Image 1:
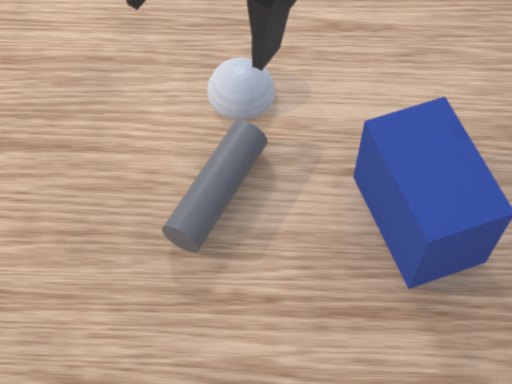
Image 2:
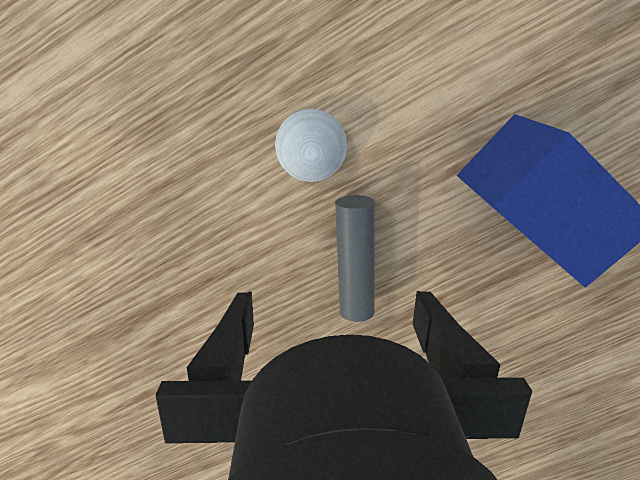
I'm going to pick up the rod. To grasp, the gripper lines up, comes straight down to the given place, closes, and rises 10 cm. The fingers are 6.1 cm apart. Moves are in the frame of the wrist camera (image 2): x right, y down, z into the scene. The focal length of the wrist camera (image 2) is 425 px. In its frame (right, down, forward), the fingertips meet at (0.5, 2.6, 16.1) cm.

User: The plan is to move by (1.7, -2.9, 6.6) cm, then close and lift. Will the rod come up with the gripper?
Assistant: No.

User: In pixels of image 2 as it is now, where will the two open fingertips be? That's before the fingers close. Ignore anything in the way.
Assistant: (304, 234) and (418, 234)

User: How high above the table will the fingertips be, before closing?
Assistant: 2.6 cm

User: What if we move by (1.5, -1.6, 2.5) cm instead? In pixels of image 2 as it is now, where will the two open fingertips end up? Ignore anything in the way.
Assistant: (295, 263) and (435, 262)

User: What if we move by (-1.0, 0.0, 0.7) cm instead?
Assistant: (231, 305) and (385, 304)
